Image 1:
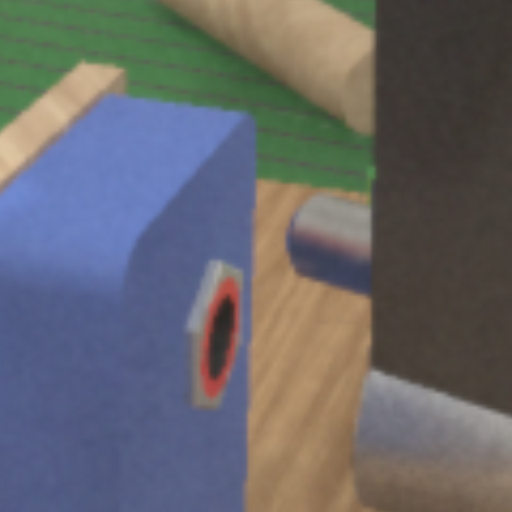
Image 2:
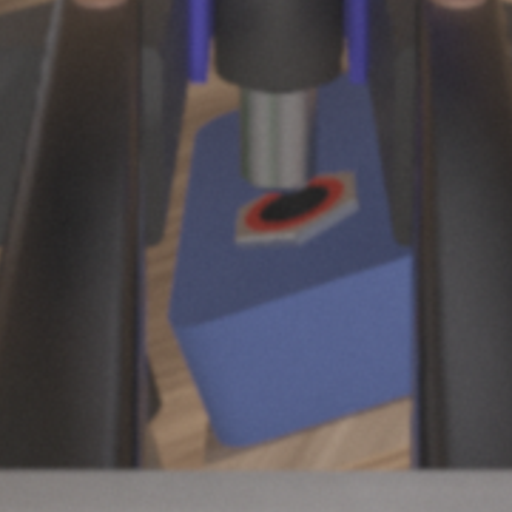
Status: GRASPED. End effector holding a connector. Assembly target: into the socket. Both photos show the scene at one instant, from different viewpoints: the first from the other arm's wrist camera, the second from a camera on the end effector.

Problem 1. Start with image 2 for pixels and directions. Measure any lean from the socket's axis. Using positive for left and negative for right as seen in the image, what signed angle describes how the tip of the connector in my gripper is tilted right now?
19°

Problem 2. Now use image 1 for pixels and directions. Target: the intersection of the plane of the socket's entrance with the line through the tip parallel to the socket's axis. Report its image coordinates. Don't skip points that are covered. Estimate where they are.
(220, 219)

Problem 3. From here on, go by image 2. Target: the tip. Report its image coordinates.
(278, 182)

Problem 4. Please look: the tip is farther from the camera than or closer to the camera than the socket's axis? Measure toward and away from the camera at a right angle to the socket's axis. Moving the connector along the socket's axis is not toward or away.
closer

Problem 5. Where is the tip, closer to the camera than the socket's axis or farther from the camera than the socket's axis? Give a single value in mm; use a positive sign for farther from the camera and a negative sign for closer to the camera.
-14.7

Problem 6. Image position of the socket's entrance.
(294, 204)

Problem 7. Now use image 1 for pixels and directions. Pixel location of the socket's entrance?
(220, 337)

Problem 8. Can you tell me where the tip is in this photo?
(303, 231)

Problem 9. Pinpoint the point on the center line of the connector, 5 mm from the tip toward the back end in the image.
(343, 244)

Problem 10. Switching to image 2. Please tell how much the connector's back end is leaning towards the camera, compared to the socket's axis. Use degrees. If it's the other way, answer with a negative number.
4

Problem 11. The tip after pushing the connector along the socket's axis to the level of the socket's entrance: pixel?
(305, 251)

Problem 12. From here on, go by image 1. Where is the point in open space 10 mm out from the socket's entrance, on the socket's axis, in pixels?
(308, 352)

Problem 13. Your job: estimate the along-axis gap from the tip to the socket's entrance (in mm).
9.2

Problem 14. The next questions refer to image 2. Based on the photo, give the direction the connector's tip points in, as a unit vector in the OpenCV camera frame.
[0.00, 0.97, 0.23]

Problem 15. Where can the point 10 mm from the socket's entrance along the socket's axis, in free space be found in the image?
(267, 133)

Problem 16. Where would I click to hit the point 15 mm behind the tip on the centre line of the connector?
(278, 60)

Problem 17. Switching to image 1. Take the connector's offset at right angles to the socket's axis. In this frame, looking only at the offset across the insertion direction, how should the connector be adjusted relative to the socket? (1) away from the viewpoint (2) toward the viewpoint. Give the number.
1

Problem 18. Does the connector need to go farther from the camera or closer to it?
Farther from the camera, by 7.7 mm.
